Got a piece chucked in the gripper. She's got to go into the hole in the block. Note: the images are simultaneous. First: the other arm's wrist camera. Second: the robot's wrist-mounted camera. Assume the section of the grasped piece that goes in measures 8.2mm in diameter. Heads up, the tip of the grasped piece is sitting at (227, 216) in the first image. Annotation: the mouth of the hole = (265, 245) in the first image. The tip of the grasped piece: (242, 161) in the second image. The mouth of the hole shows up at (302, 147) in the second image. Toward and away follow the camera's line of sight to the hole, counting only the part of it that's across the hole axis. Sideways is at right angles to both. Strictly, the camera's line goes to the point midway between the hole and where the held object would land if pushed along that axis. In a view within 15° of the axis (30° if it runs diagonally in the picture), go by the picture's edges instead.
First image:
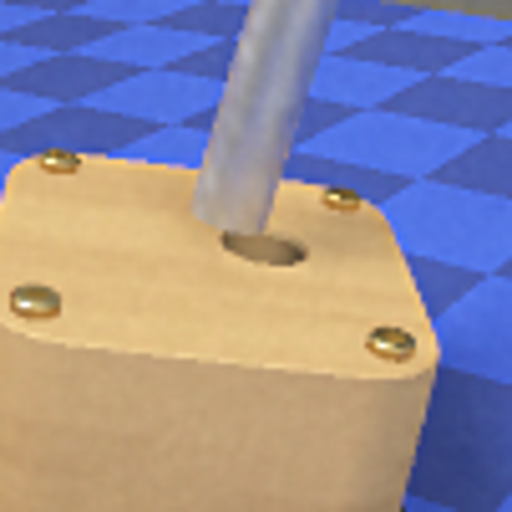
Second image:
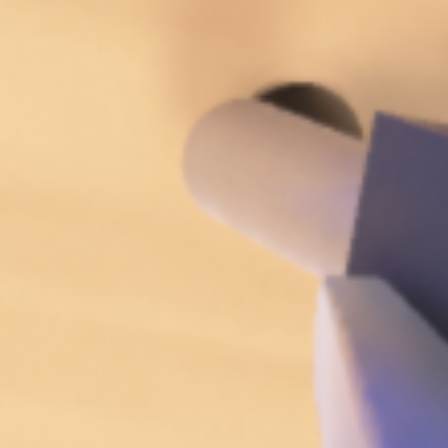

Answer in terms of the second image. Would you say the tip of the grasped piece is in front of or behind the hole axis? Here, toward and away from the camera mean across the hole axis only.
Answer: In front
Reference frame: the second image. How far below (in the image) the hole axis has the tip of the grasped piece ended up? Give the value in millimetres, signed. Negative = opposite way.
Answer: 2.7
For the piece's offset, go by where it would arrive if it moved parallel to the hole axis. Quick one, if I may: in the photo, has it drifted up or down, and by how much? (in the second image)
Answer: Down, 2.7 mm
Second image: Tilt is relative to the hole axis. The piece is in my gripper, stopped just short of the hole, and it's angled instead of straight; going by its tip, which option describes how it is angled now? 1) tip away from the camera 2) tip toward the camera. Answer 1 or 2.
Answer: 2
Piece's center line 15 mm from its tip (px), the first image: (269, 81)
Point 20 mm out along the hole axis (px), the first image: (299, 64)
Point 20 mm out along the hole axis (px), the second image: (390, 191)
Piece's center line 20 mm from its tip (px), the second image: (362, 219)
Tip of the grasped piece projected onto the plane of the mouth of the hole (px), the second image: (230, 154)
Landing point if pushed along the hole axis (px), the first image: (222, 245)
